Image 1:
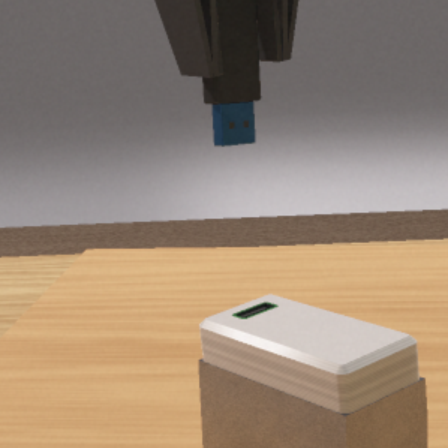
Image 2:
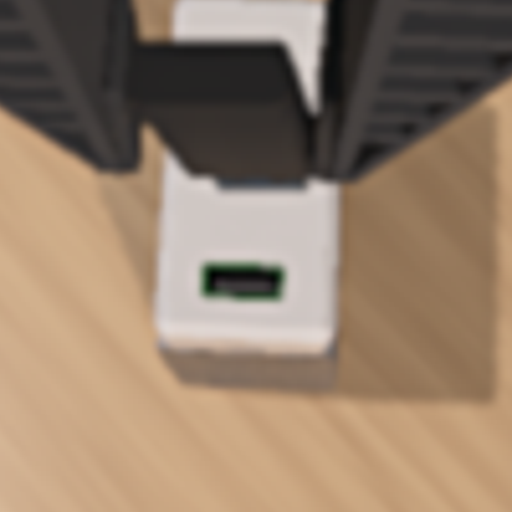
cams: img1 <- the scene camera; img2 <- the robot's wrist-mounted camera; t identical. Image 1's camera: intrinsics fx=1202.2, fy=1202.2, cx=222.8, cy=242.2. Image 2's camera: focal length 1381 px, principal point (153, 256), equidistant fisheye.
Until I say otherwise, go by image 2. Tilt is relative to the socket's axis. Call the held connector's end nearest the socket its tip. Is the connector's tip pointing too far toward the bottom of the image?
No

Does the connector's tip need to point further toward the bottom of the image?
Yes

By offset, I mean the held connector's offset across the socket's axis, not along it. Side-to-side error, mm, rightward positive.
3.0 mm

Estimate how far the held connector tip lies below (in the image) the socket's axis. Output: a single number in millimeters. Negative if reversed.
-2.2

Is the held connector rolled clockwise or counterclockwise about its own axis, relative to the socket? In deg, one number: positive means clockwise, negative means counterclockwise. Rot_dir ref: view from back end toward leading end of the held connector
0

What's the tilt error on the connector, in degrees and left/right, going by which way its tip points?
8° right

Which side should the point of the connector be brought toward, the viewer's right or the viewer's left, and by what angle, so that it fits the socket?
The viewer's left, 8°
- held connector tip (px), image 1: (235, 144)
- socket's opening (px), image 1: (255, 310)
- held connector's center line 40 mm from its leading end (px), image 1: (227, 1)
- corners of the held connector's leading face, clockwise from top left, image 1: (213, 146), (246, 142), (256, 143), (223, 146)
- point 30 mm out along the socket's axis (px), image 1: (245, 214)
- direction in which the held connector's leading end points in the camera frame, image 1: [0.05, 0.99, 0.14]
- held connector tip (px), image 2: (263, 175)
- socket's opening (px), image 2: (242, 281)
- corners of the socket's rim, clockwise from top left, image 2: (205, 264), (281, 268), (279, 298), (204, 294)
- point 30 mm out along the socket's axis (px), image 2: (242, 234)
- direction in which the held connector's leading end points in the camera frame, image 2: [0.20, 0.17, 0.96]
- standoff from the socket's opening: 51.7 mm
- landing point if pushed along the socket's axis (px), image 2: (260, 268)
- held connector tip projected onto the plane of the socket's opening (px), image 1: (253, 314)
